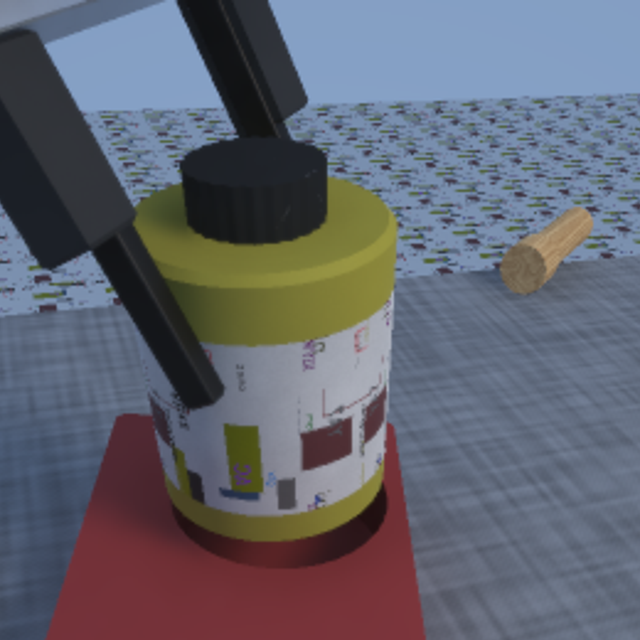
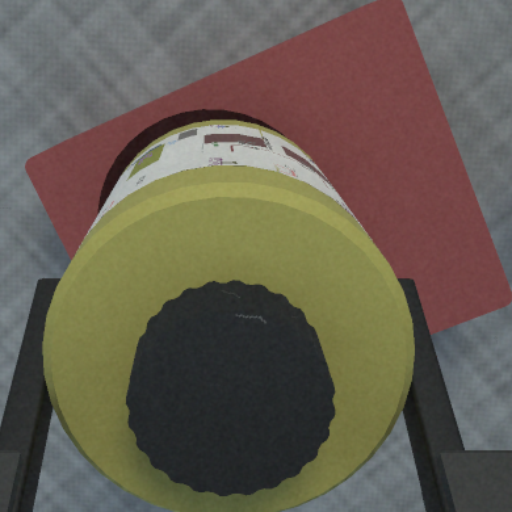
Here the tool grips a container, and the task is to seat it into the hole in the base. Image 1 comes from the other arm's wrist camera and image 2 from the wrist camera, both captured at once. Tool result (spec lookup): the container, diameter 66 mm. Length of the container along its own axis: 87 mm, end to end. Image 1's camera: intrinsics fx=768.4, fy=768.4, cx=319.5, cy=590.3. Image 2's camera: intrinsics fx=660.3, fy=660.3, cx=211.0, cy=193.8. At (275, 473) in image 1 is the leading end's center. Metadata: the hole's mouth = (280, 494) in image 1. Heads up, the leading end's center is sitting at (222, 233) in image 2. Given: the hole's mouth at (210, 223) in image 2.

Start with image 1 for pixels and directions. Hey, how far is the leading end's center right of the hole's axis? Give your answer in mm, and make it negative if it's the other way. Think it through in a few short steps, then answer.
Leading end at (275, 473), hole at (280, 494)
Gap along the axis ≈ 11.0 mm
Pushed straight in, it lands at (275, 501)
Its miss has a component of 5.0 px left
Scale that way ≈ 3.15 px/mm
Offset = 5.0 / 3.15 = 1.6 mm
Final answer: -1.6
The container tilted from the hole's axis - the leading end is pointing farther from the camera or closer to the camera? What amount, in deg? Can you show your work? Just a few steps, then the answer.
If it were straight, the container would be seen about 54° from end-on
It's seen about 52° from end-on
Its back end leans 54 - 52 = 2° closer to the camera, so its leading end points farther from the camera
Final answer: farther, 2°
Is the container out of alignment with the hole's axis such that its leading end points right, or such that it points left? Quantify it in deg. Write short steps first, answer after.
Leading end at (275, 473)
50 mm back along its center line: (264, 318)
If it were straight, that would be at (276, 316)
The difference has a component of 11.4 px left
At about 3.87 px/mm, that's 11.4 / 3.87 = 2.9 mm
Its back end leans asin(2.9 / 50) = 3° that way, so its leading end points right
Final answer: right, 3°
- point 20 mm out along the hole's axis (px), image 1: (280, 441)
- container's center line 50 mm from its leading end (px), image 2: (225, 307)
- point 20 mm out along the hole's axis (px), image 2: (207, 242)
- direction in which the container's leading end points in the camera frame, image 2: [0.00, -0.25, 0.97]
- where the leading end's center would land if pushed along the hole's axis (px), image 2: (223, 223)
